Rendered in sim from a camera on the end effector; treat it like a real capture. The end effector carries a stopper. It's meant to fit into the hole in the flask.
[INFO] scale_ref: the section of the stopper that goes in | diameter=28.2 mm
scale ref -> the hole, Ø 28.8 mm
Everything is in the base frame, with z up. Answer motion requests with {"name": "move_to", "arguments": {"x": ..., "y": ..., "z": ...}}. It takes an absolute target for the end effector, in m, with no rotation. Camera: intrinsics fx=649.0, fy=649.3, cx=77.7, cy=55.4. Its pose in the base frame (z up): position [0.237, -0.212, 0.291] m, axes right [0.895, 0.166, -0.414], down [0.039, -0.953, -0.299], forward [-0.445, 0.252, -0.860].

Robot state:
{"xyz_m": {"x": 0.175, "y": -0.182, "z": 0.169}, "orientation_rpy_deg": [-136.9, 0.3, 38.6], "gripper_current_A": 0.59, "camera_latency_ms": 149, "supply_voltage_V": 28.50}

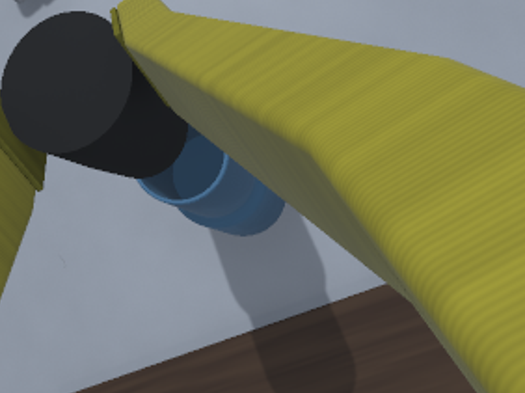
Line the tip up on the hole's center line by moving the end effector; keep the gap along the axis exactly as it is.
{"name": "move_to", "arguments": {"x": 0.174, "y": -0.181, "z": 0.169}}
